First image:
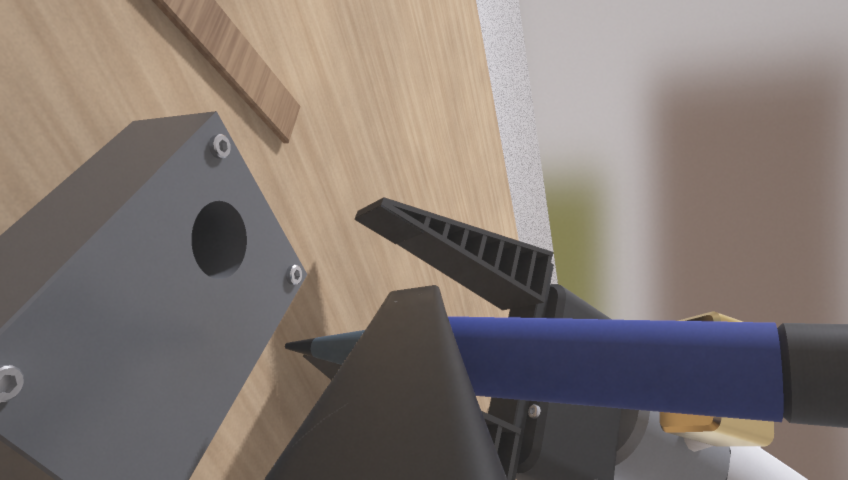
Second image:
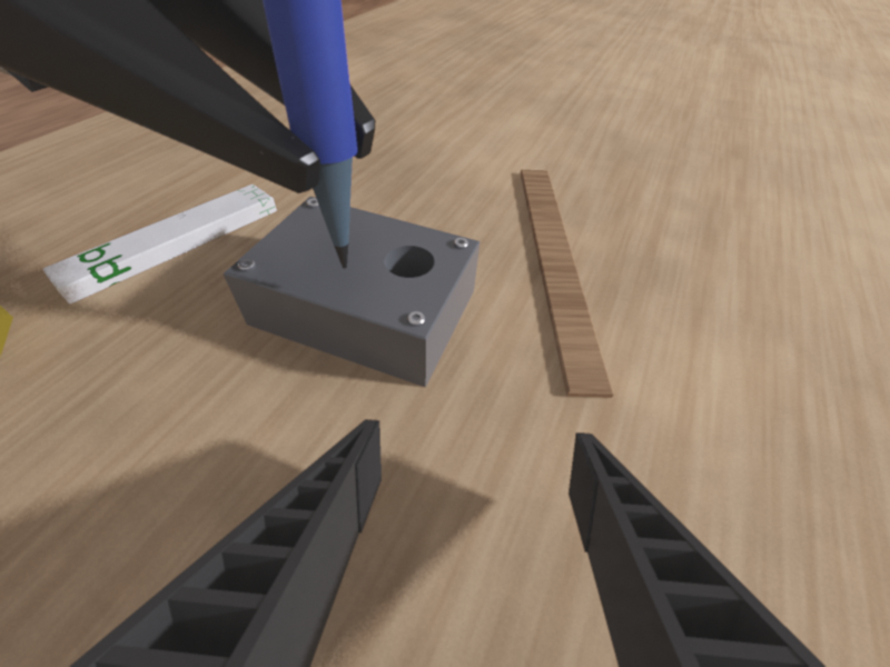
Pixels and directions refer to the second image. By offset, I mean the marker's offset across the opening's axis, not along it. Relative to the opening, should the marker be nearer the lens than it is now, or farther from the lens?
Farther

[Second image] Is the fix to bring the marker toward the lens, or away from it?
Away from the lens, 14.2 mm.

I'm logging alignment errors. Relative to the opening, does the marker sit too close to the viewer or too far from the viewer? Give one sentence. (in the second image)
It sits too close to the viewer.

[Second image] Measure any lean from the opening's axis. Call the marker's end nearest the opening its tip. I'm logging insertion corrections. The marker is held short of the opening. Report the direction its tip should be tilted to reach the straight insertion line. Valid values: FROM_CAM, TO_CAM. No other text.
FROM_CAM

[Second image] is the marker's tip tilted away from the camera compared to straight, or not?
no

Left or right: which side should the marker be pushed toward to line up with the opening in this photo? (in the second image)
right
